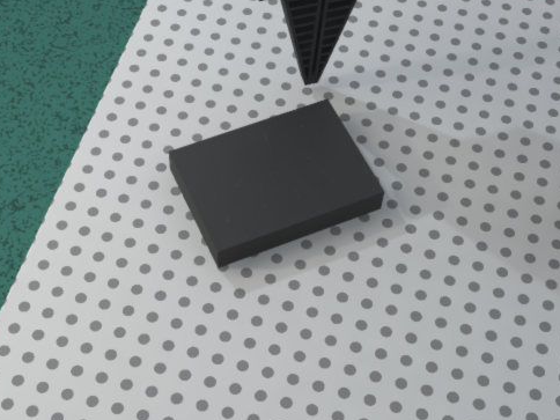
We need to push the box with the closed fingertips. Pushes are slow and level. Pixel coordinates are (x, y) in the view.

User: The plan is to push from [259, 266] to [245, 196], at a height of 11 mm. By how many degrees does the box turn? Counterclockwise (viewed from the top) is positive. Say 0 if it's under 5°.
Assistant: -21
